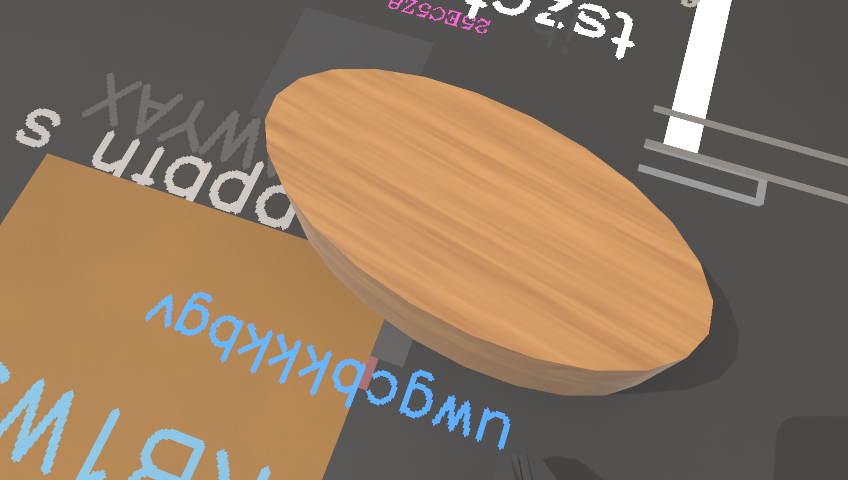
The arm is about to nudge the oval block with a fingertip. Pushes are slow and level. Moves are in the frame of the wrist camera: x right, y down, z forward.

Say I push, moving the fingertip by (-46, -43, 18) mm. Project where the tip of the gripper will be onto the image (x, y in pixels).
(299, 255)

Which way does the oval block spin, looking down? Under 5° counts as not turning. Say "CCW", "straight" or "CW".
straight
